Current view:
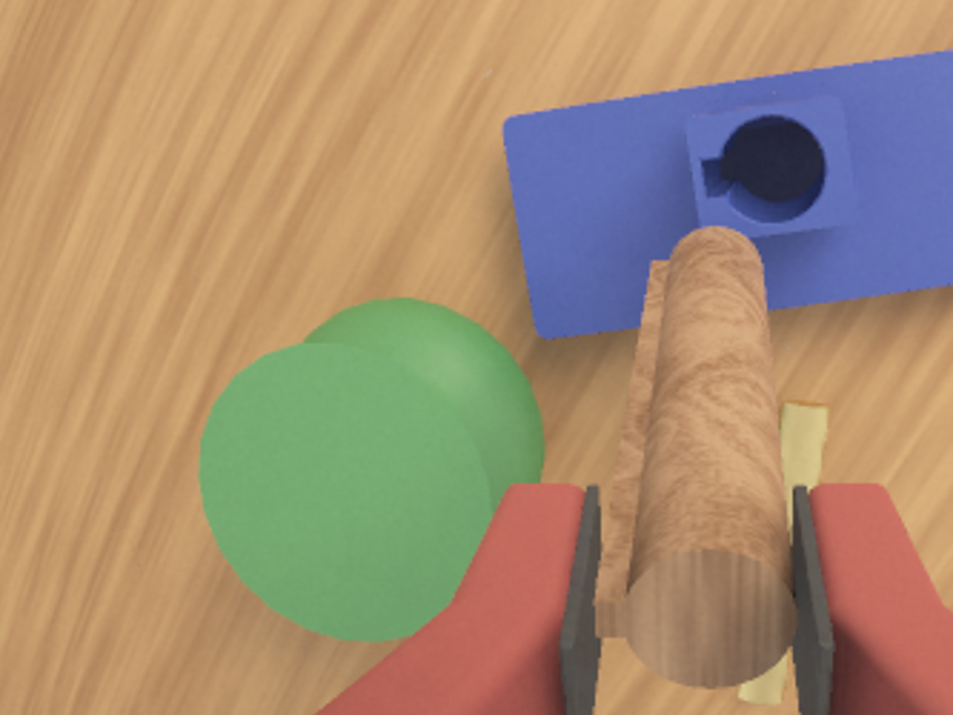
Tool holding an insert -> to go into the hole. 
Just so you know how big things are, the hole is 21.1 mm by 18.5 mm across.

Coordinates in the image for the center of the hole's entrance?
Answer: (771, 170)
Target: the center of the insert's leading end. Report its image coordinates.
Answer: (715, 271)
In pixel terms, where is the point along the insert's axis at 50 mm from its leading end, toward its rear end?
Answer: (713, 396)
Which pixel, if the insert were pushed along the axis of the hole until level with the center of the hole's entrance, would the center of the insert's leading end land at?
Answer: (717, 268)
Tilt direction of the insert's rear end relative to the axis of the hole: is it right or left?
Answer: right
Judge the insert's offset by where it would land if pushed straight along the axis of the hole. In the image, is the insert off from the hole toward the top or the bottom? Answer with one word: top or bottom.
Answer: bottom
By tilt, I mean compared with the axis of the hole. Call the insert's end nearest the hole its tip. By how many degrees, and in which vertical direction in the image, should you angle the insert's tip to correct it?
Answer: 10° down
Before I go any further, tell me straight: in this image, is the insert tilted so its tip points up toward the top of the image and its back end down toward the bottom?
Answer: Yes
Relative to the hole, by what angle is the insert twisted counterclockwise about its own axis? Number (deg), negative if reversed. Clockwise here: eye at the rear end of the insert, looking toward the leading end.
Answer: -9
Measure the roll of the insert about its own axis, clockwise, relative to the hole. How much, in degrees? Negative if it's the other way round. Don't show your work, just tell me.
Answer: 9
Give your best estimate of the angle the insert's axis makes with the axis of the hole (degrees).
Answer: 11°
